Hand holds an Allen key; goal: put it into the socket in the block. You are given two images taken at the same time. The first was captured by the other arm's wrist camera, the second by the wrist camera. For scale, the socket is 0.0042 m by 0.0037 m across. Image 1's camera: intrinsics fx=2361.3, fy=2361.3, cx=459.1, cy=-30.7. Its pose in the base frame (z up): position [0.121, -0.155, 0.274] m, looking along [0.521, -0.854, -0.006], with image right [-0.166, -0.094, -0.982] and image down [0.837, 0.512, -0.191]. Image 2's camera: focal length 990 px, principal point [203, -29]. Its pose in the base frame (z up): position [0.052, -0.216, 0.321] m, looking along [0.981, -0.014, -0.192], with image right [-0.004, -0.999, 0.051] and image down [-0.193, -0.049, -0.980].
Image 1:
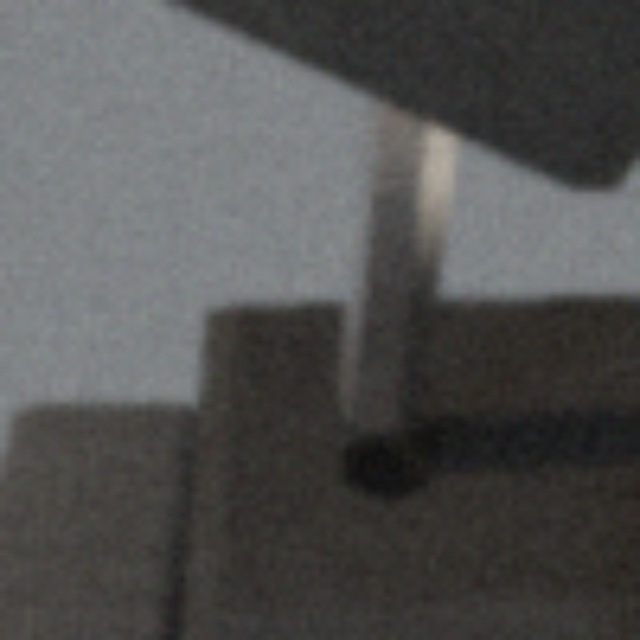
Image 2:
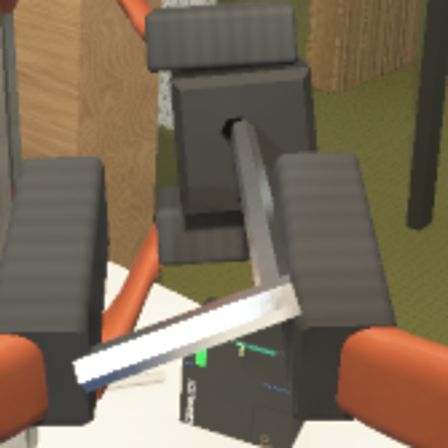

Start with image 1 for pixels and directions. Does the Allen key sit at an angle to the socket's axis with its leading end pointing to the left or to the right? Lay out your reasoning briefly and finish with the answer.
Leading end at [381, 408]
10 mm back along its center line: [402, 202]
If it were straight, that would be at [377, 201]
The difference has a component of 25.4 px to the right
At about 27.12 px/mm, that's 25.4 / 27.12 = 0.9 mm
Its tail end leans asin(0.9 / 10) = 5° that way, so its leading end points to the left
Answer: Left
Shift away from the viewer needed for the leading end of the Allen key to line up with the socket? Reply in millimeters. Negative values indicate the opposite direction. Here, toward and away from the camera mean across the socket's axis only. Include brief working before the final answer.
Leading end at [381, 408], socket at [390, 464]
Gap along the axis ≈ 2.1 mm
Pushed straight in, it lands at [382, 448]
Its miss has a component of 16.7 px away from the viewer
Scale that way ≈ 17.57 px/mm
Offset = 16.7 / 17.57 = 1.0 mm
Answer: -1.0
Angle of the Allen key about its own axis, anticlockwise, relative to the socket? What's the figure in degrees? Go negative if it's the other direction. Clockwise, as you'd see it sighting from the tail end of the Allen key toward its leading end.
16
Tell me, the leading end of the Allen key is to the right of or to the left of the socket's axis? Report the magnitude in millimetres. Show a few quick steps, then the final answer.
Leading end at [381, 408], socket at [390, 464]
Gap along the axis ≈ 2.1 mm
Pushed straight in, it lands at [382, 448]
Its miss has a component of 8.4 px to the left
Scale that way ≈ 25.43 px/mm
Offset = 8.4 / 25.43 = 0.3 mm
Answer: 0.3 mm left
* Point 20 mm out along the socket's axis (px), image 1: [383, 34]
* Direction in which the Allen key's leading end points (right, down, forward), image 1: [-0.10, 0.85, 0.51]
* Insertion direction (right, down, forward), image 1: [0.00, 0.86, 0.51]
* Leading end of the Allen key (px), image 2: [242, 131]
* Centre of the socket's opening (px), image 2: [235, 131]
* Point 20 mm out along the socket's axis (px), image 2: [242, 162]
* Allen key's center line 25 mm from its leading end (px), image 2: [255, 192]
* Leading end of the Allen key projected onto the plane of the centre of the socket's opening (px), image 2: [241, 128]
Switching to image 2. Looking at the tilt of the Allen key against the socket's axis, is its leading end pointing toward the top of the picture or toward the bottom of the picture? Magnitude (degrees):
5 degrees up
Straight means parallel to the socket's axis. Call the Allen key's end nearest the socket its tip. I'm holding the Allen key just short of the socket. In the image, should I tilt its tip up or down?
Down
